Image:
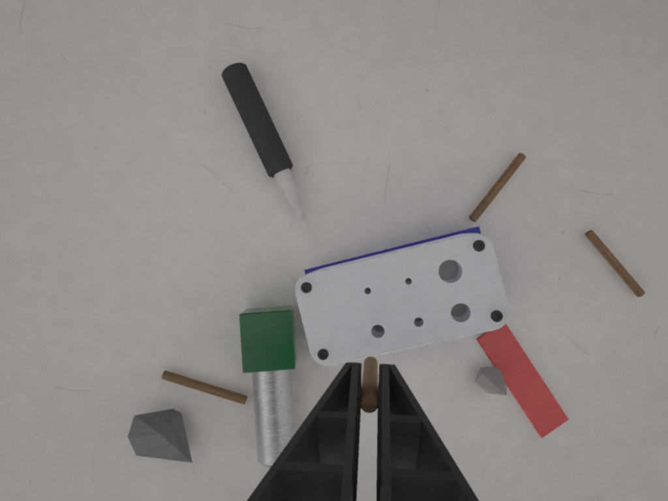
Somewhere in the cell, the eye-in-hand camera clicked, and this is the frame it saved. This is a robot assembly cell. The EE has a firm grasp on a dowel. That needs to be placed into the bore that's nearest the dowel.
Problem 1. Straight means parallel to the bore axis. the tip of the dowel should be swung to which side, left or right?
right
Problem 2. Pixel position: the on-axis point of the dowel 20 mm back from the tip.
(370, 379)
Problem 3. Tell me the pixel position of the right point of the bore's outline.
(384, 331)
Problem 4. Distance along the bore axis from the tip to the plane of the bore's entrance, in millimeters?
Unclear from nearly end-on: about 38 to 60 mm. A look from the side would settle it.
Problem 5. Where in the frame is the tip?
(370, 363)
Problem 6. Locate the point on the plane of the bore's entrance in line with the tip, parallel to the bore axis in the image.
(379, 331)
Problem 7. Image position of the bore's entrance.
(377, 331)
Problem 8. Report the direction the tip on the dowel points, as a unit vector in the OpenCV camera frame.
[0.08, 0.00, 1.00]
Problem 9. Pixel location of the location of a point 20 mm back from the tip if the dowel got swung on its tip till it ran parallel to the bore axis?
(365, 381)
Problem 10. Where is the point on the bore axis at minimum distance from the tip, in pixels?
(368, 362)
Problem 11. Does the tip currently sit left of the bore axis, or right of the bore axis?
right
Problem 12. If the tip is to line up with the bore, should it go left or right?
left
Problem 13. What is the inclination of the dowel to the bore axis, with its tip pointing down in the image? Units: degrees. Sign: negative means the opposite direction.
2
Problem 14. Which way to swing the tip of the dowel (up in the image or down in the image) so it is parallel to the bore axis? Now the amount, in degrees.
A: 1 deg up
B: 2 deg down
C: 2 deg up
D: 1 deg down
C
